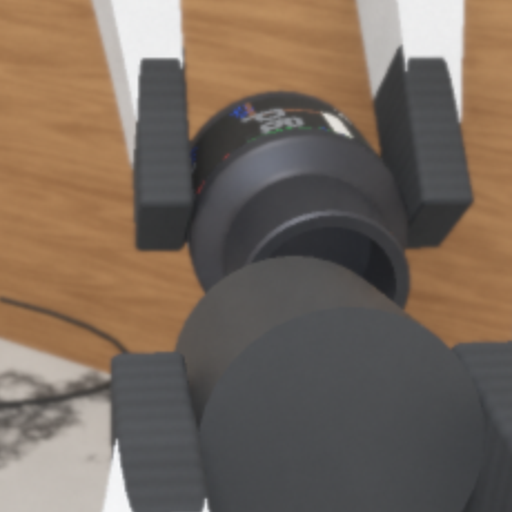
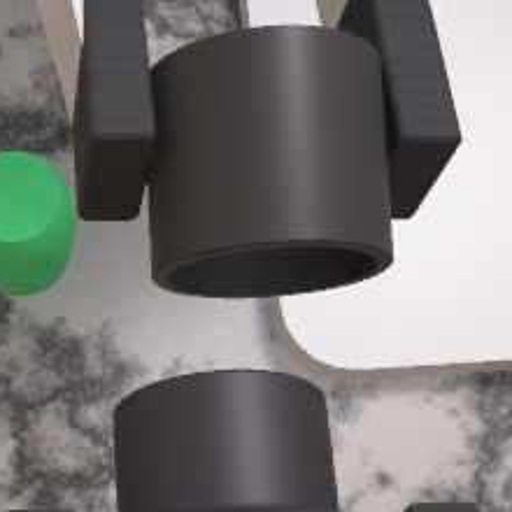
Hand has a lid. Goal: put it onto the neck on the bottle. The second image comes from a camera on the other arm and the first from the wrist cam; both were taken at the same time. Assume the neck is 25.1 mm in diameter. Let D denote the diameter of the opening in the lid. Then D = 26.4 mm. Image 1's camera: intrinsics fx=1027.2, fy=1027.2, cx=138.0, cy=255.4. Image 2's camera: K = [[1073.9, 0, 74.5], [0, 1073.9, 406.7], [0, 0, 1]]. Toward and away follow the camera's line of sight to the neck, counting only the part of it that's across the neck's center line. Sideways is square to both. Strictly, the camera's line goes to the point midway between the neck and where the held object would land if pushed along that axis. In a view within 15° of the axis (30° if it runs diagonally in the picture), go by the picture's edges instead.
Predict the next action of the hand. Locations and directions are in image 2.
Tilt the lid's back end 2° left and 13° to the far side, pivoting on its leading end. Shift the lid 7.9 mm left and 3.7 mm to the near side. Then slide it straight on.
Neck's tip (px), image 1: (324, 292)
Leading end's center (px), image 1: (288, 371)
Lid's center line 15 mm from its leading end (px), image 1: (317, 412)
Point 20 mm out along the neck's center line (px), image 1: (359, 365)
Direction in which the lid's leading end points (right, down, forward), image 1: [-0.07, -0.20, 0.98]
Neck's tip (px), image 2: (217, 407)
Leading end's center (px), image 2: (270, 273)
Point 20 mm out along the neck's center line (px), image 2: (204, 256)
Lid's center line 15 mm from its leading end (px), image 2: (264, 158)
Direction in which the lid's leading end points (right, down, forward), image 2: [0.04, 0.99, -0.11]
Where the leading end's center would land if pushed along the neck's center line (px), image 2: (285, 411)
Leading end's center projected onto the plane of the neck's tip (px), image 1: (264, 303)
